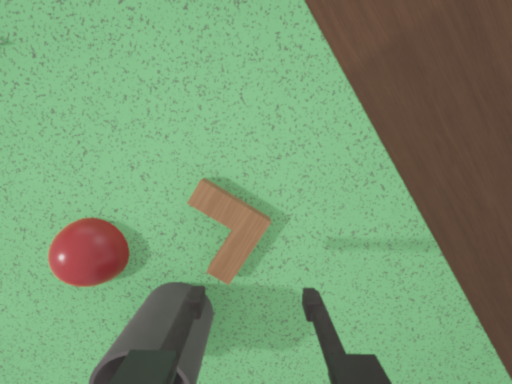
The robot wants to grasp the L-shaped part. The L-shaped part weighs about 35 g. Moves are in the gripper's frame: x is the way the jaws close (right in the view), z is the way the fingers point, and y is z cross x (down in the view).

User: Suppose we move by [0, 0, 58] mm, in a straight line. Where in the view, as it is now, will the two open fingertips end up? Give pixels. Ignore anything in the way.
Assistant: [219, 253] and [289, 255]

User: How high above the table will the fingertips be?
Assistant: 27 mm

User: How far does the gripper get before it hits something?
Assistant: All the way
